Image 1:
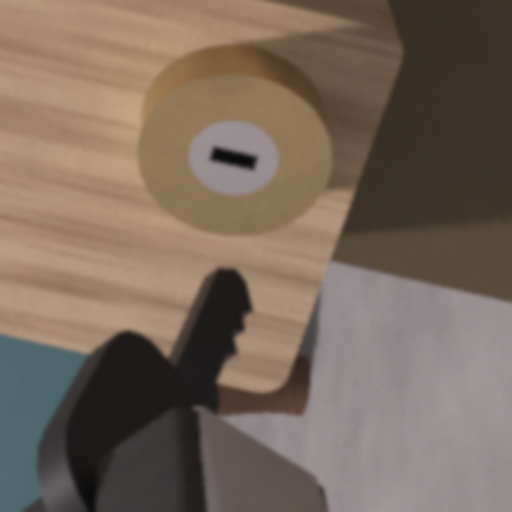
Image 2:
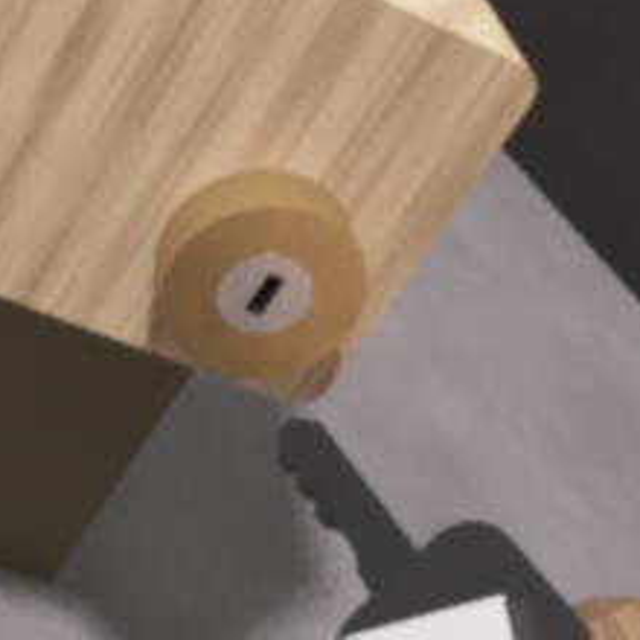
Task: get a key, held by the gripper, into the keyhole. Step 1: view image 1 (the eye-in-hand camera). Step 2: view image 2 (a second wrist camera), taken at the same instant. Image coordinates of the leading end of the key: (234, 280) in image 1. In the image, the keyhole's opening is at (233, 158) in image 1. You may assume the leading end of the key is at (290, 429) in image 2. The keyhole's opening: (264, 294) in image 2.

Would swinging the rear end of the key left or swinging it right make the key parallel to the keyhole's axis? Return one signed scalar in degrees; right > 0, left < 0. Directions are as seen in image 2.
-18
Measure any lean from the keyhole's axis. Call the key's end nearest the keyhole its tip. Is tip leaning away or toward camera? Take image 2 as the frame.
away
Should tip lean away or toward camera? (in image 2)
toward
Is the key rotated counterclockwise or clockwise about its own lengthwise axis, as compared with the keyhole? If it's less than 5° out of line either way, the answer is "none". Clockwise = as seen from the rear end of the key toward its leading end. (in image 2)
clockwise
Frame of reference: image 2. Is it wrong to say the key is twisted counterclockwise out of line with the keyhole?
Yes
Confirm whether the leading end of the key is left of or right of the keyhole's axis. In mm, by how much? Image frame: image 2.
0.4 mm left
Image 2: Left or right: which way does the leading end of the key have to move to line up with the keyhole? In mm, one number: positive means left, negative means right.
-0.4
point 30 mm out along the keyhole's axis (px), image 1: (238, 341)
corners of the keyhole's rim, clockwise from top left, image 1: (213, 145), (258, 155), (254, 170), (208, 160)
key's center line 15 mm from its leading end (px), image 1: (203, 357)
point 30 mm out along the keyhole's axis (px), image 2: (310, 506)
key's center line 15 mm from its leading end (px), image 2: (360, 527)
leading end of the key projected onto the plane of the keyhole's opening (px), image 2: (260, 292)
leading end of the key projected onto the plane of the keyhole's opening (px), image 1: (231, 161)
